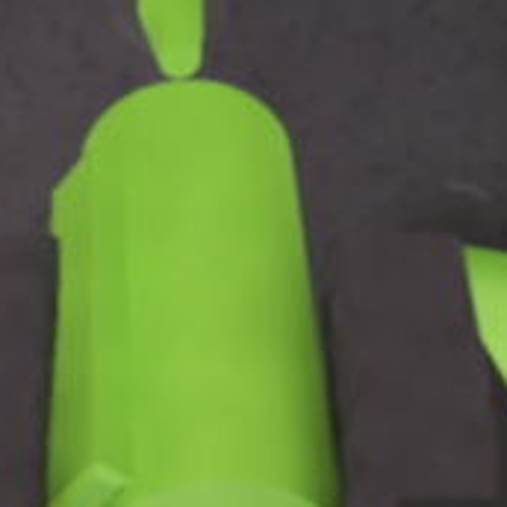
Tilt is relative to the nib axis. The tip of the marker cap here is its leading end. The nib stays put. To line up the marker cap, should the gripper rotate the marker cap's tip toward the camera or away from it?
Rotate the tip 6° away from the camera.

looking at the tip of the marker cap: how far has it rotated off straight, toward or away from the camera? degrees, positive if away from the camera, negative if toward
-6°

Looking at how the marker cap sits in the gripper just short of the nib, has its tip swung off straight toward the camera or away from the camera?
Its tip has swung 6° toward the camera.

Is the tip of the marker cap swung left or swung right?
It's swung right.

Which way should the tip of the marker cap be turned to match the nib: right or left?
Left

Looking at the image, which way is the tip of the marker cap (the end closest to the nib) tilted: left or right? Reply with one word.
right

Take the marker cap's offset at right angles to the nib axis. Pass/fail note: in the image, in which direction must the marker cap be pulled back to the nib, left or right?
Right

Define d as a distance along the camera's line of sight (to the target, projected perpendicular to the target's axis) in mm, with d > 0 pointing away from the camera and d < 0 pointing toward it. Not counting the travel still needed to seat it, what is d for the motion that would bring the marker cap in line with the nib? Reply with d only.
-3

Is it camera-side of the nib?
No.

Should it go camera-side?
Yes.
